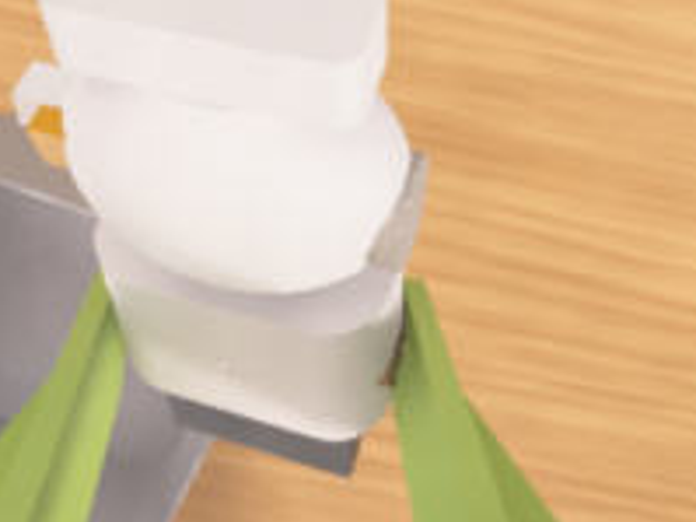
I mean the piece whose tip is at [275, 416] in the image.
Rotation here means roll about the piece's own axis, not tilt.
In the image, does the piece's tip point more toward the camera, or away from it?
away

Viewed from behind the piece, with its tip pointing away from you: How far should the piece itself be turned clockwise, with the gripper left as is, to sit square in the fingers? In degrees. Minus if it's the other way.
-18

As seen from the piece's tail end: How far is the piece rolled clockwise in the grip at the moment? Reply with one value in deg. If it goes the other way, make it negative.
18

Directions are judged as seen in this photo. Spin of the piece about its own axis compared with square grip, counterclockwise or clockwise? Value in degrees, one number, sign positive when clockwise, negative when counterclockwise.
18

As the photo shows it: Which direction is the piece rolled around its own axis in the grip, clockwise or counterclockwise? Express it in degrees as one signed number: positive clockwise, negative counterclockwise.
18
